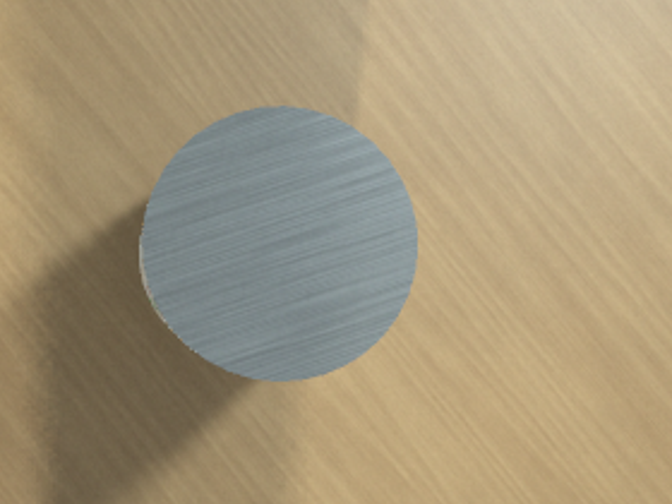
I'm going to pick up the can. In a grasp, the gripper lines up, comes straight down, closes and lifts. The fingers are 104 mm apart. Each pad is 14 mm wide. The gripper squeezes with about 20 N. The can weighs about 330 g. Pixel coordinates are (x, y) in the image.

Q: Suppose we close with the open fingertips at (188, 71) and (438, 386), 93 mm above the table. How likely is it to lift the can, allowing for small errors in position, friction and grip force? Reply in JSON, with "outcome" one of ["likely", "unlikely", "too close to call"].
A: {"outcome": "likely"}
